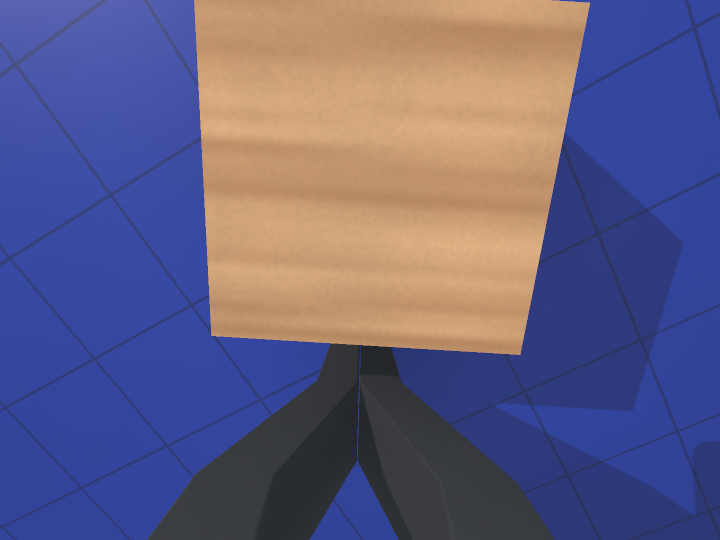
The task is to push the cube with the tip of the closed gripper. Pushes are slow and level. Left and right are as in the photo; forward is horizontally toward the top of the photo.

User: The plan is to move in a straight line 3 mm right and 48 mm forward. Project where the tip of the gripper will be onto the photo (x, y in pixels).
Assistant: (371, 187)

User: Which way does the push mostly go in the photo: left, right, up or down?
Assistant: up

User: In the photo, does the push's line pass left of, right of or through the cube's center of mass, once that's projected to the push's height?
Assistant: Through it

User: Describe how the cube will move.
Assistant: It slides along with almost no turn.
